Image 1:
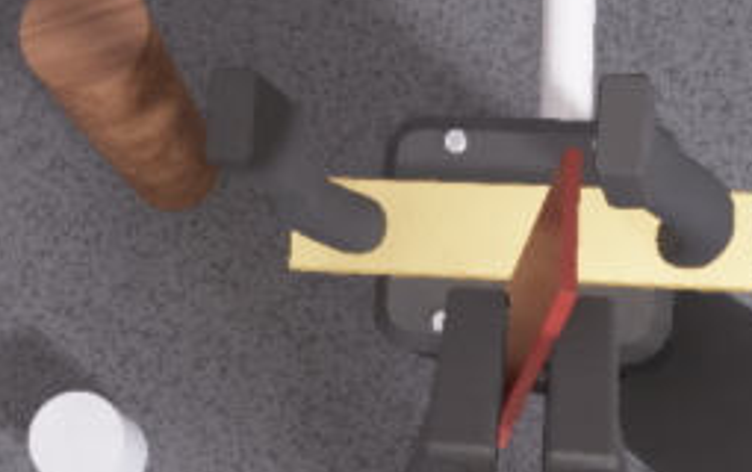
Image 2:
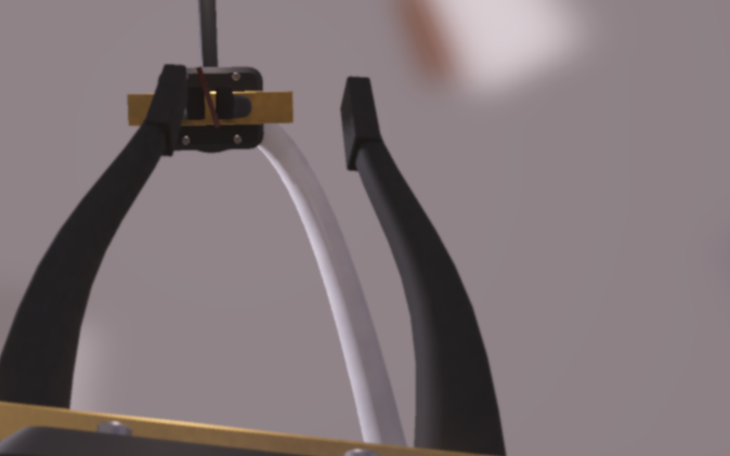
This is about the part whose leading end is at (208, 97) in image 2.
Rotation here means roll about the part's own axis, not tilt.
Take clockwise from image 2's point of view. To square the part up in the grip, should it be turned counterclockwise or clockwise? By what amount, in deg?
17° clockwise

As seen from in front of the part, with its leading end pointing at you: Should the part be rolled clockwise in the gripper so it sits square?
yes

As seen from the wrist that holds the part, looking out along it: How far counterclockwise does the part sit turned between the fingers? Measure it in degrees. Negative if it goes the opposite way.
-17
